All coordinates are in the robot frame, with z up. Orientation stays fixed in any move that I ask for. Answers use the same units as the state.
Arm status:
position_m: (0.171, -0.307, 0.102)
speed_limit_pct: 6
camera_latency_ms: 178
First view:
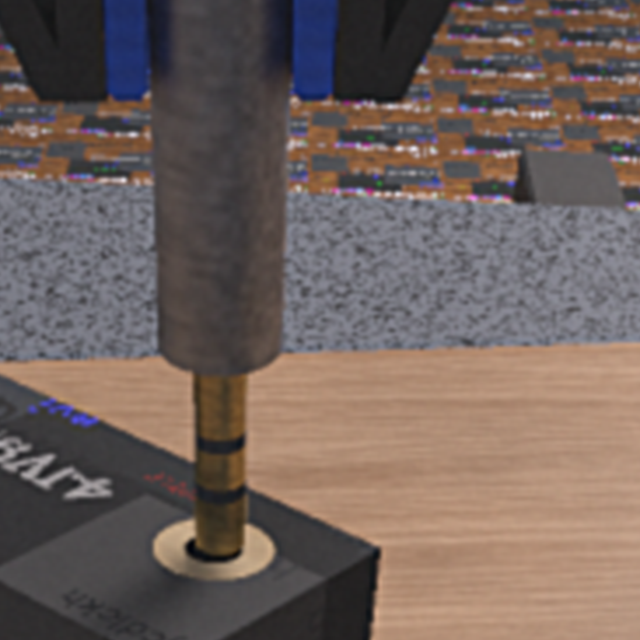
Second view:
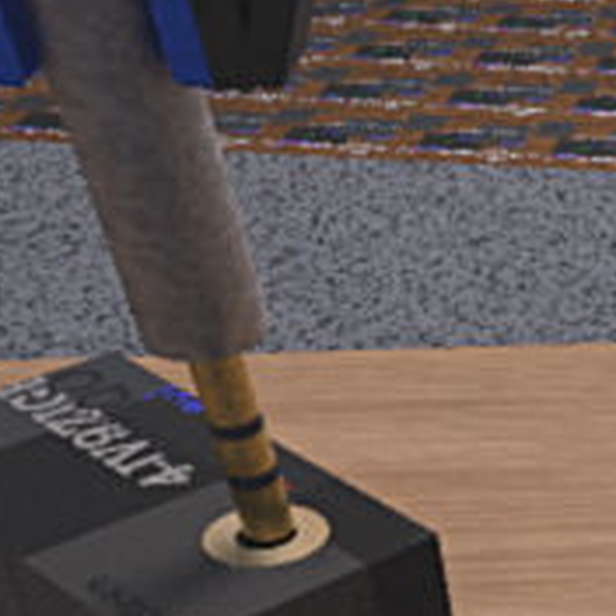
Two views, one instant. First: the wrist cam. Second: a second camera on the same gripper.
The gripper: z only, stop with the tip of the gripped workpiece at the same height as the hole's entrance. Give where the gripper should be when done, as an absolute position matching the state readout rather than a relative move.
(0.171, -0.307, 0.102)
